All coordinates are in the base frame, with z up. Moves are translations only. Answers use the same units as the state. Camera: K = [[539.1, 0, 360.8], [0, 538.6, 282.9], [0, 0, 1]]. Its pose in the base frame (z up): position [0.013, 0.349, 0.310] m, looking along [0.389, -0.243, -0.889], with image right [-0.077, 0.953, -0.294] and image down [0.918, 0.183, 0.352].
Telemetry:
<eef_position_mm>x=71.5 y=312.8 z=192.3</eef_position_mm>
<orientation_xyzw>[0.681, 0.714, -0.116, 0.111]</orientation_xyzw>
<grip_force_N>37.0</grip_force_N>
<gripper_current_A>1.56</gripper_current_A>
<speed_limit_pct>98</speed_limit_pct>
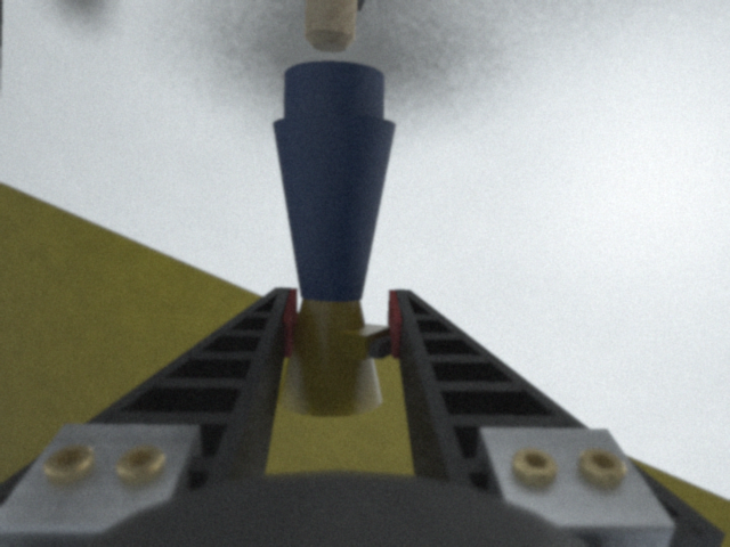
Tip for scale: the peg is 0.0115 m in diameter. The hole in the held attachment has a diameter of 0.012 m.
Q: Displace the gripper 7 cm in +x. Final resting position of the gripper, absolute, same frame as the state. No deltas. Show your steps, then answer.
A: Now at x=71.5 y=312.8 z=192.3
Move by x=70.0 y=0.0 z=0.0
x: 71.5 + 70.0 = 141.5
y: 312.8 + 0.0 = 312.8
z: 192.3 + 0.0 = 192.3
Final answer: x=141.5 y=312.8 z=192.3
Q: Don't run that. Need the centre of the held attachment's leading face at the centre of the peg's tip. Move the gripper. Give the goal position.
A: x=65.7 y=310.7 z=191.4
